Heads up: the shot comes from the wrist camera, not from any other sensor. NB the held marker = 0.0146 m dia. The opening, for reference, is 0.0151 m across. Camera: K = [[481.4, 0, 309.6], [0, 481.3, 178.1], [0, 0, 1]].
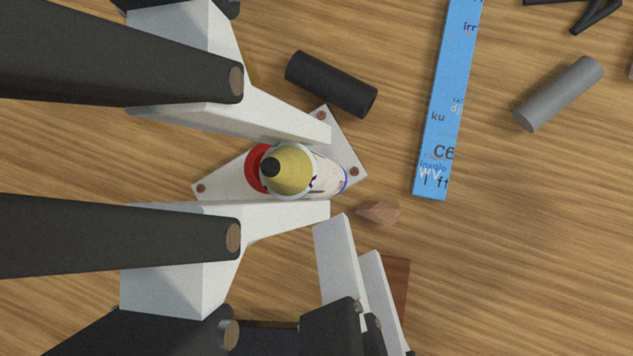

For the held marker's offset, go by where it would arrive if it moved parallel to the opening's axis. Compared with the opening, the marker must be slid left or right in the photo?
Left
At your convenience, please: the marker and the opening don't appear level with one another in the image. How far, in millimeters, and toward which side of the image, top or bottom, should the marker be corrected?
Toward the top, 6 mm
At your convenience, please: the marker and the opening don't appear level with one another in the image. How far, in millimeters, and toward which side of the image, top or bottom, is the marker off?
Toward the bottom, 6 mm
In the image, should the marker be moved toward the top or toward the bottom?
Top
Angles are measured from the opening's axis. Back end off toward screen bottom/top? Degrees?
Toward screen bottom, 2.7°
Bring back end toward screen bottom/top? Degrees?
Toward screen top, 2.7°
